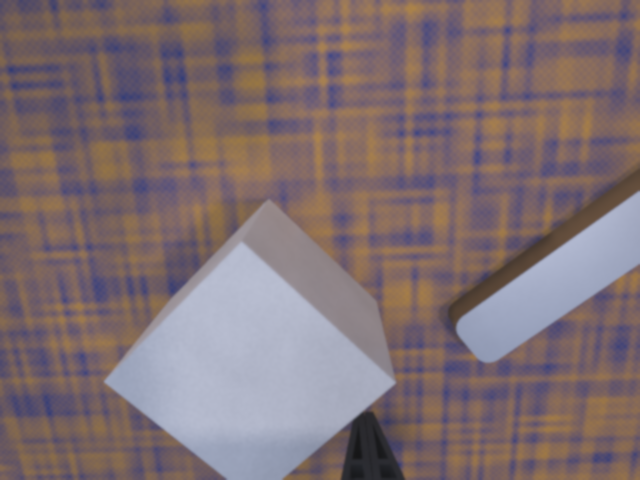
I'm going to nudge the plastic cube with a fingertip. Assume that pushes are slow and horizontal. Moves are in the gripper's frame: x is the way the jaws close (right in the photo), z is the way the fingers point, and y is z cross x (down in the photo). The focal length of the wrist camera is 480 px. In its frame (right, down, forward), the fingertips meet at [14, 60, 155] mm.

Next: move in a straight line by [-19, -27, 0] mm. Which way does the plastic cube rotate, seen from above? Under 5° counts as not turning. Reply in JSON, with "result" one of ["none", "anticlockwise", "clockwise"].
{"result": "none"}

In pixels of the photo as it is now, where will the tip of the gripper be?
[301, 352]

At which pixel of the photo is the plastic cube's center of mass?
[262, 334]

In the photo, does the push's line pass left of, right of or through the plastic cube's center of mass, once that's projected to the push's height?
Through it

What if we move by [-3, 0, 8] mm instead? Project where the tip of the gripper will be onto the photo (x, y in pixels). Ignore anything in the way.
[352, 412]

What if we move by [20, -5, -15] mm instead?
[436, 447]

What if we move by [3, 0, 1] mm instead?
[372, 425]

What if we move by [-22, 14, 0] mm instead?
[296, 463]
